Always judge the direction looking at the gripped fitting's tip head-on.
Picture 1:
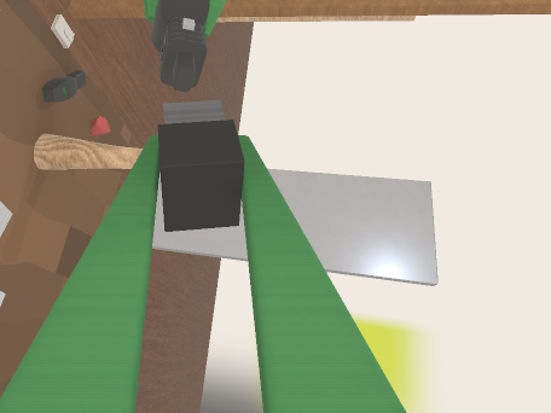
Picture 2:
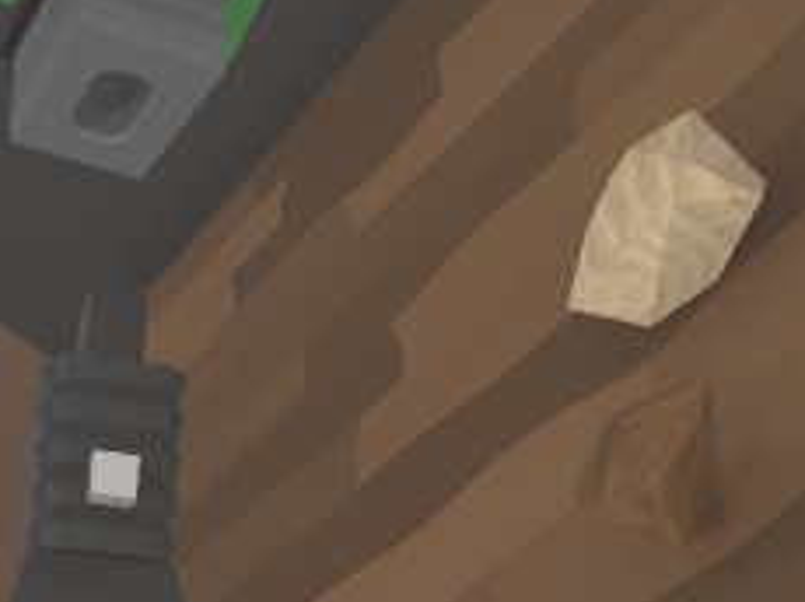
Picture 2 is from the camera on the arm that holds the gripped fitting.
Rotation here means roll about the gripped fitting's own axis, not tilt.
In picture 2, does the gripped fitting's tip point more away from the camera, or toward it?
away

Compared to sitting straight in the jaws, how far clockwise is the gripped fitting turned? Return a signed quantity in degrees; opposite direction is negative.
-7.6

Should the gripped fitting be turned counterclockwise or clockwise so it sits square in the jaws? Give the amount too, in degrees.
clockwise, 7.6°
